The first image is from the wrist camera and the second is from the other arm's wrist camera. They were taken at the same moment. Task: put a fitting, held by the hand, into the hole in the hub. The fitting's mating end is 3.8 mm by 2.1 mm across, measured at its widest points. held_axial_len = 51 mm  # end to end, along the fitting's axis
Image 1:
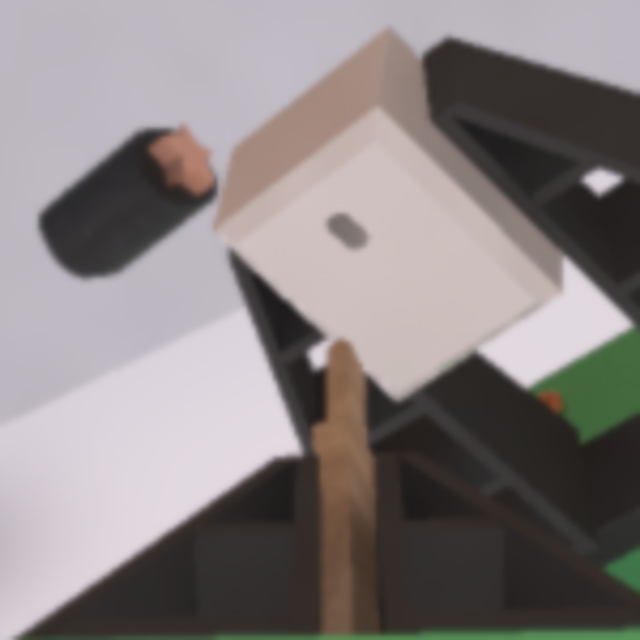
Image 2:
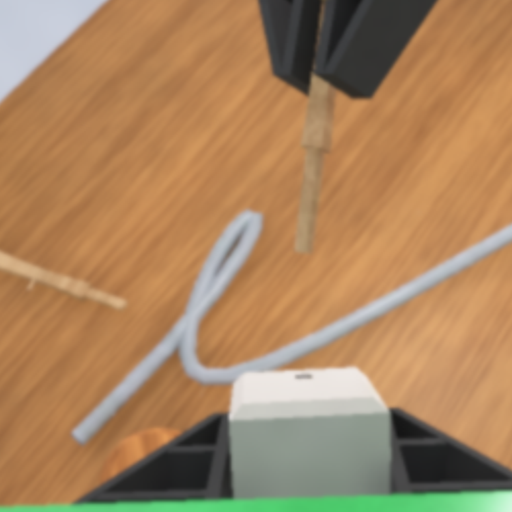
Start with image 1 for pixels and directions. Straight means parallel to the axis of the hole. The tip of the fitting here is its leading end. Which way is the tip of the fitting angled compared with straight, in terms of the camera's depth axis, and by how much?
Away from the camera, 9°
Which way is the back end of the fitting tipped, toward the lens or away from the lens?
Toward the lens
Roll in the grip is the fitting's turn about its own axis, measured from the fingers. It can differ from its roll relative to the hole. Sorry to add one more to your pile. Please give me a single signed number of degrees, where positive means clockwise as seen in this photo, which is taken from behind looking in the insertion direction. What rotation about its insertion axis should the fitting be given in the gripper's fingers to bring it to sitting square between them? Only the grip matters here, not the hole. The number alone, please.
25
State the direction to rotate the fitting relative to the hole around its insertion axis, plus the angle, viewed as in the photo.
counterclockwise, 16°
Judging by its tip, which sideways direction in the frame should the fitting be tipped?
Right
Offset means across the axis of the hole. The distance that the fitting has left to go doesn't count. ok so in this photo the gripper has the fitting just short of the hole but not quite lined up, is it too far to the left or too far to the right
too far to the right
